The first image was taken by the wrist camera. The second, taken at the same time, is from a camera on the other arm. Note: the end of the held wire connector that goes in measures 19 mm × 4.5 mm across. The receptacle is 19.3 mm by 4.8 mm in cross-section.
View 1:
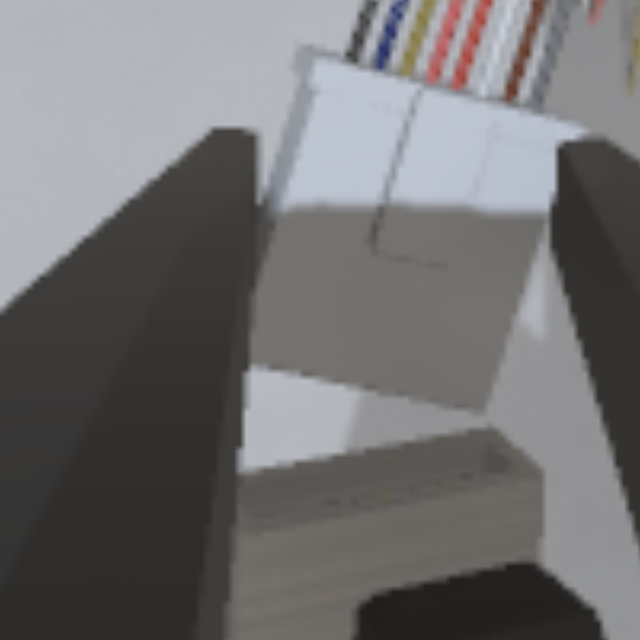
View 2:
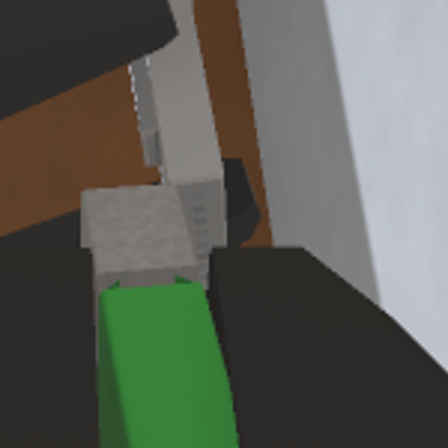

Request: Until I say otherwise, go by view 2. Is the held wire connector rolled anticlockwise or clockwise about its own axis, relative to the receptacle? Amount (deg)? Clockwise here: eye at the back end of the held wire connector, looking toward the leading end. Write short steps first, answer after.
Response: Across its leading end, its midline runs from [175, 243] to [227, 235]
Matched to the receptacle, that would run from [175, 241] to [227, 237]
So it's rolled about 8° clockwise
Answer: Clockwise, 8°
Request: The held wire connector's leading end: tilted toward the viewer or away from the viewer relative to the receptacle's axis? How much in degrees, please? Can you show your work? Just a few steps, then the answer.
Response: Leading end at [201, 239]
20 mm back along its center line: [168, 56]
If it were straight, that would be at [163, 102]
The difference has a component of 48.9 px toward the viewer
At about 8.42 px/mm, that's 48.9 / 8.42 = 5.8 mm
Its back end leans asin(5.8 / 20) = 17° that way, so its leading end points away from the viewer
Answer: Away, 17°
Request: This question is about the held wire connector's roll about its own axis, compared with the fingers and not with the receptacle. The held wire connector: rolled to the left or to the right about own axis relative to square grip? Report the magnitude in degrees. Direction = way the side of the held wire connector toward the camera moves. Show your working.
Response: Across its leading end, its midline runs from [175, 243] to [227, 235]
Square in the fingers, that would run from [176, 246] to [226, 232]
So it's rolled about 15° to the right
Answer: Right, 15°
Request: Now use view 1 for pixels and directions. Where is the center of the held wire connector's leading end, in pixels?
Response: [352, 377]
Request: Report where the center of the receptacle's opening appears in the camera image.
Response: [374, 477]
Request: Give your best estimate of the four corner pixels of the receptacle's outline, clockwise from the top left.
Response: [227, 486], [485, 438], [518, 469], [252, 521]
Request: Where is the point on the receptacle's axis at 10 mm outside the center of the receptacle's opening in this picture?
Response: [378, 338]
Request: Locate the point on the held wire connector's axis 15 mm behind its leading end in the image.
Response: [415, 176]
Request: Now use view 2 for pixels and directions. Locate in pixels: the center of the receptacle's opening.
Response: [125, 288]
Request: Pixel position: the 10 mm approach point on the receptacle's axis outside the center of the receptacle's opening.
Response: [109, 211]
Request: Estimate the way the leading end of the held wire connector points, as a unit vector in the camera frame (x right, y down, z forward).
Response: [0.09, 0.82, -0.56]
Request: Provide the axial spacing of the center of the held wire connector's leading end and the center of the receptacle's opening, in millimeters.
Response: 3.8 mm
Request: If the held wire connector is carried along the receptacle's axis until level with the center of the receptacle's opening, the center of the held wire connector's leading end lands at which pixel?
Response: [209, 269]
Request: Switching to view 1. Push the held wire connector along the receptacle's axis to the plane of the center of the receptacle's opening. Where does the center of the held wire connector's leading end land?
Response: [351, 428]
